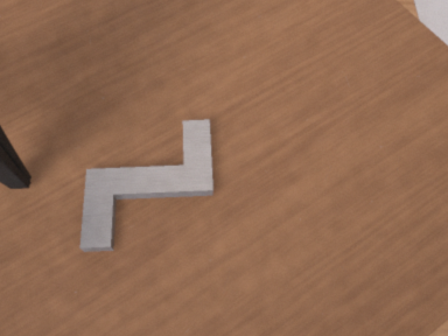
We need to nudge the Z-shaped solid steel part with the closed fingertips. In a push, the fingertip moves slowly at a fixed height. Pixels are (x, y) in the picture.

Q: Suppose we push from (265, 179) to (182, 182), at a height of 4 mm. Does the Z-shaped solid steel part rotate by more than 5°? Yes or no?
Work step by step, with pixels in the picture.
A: In the picture, it goes mostly left.
The center of mass is at (150, 182).
The push's line passes through the center of mass.
Pushing left, through the center of mass, slides it with almost no turn.
Answer: No
